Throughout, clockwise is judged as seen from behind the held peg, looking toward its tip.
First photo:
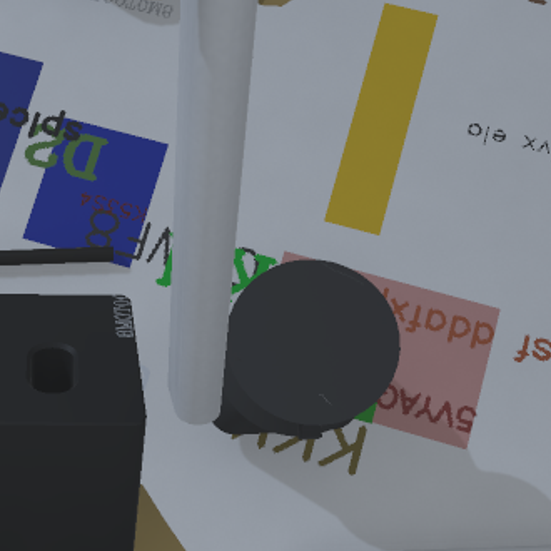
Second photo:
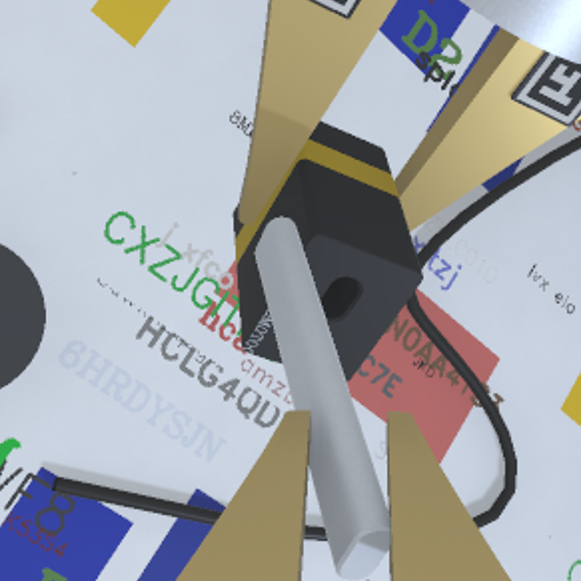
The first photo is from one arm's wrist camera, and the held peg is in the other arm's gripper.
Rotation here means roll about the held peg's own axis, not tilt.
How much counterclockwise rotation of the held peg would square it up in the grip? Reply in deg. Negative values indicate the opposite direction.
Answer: 25
